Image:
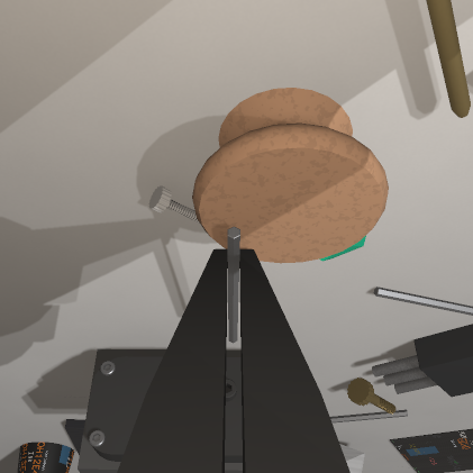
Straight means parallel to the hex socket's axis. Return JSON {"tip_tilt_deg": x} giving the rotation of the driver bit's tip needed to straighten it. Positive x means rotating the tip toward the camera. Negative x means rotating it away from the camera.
{"tip_tilt_deg": 6}
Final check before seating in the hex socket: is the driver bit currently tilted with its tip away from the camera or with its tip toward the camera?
It is tilted with its tip 6° away from the camera.
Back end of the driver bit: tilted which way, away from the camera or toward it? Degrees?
Toward the camera, 6°
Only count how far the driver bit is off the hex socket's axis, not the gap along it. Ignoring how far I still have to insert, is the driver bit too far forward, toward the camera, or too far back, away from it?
It's too far back.
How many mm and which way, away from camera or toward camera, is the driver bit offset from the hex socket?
1 mm away from the camera.
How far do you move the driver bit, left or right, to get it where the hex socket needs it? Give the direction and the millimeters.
2 mm left
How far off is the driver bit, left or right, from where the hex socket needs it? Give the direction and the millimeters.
2 mm right
